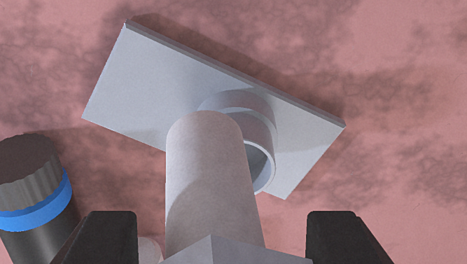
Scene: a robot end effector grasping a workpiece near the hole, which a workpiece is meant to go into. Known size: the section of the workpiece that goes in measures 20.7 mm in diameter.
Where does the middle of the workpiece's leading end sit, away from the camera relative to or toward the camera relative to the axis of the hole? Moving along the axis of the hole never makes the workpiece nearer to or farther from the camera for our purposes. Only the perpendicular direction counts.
Toward
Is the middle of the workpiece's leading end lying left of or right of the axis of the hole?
Left
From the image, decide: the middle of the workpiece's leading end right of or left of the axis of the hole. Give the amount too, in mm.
9 mm left
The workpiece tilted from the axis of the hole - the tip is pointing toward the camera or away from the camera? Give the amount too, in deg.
0.0°
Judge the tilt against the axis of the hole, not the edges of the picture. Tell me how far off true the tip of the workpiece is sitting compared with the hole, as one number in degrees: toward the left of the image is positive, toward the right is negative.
5.2°
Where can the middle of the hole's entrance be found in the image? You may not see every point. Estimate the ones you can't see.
(236, 170)
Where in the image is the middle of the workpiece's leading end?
(204, 137)
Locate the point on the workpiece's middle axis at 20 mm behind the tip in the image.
(209, 188)
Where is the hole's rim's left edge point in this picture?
(200, 170)
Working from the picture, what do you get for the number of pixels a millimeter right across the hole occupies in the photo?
3.2
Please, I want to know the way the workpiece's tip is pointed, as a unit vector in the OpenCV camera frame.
[-0.09, -0.53, 0.84]
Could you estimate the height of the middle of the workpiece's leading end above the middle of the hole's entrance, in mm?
9
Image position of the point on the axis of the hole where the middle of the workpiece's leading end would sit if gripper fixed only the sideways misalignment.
(237, 191)
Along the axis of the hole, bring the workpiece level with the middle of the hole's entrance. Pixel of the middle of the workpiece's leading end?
(205, 117)
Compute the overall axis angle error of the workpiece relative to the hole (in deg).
5.2
